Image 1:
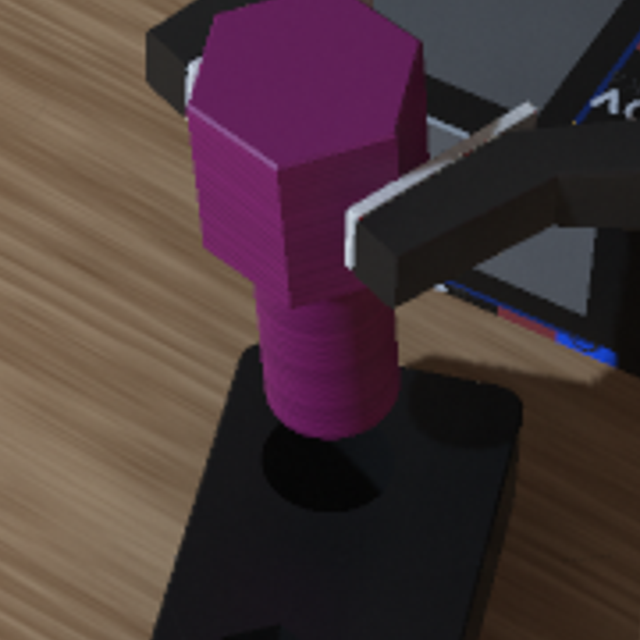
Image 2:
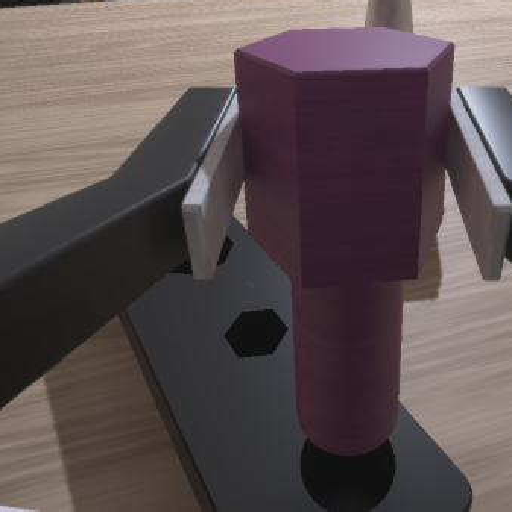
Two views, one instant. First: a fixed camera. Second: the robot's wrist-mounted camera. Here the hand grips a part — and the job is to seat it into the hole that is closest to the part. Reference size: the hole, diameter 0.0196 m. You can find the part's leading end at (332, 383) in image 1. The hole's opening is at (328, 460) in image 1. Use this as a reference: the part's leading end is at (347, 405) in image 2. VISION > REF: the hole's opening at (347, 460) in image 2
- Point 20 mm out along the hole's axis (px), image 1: (332, 372)
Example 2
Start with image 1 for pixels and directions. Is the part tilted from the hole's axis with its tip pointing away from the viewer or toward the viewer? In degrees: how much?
4.3° away
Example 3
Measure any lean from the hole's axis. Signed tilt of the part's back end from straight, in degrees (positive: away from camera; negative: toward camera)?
-4.3°
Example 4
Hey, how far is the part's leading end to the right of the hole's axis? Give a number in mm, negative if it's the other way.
0.0
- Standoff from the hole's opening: 17.6 mm
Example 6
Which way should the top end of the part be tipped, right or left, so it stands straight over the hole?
It should be tipped right.
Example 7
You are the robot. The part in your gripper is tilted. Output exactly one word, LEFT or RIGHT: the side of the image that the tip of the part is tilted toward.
RIGHT
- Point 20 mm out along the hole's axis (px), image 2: (347, 397)
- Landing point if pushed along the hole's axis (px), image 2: (347, 460)
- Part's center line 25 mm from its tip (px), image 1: (323, 278)
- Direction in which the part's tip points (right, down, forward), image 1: [0.12, 0.57, 0.81]
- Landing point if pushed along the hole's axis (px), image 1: (328, 460)
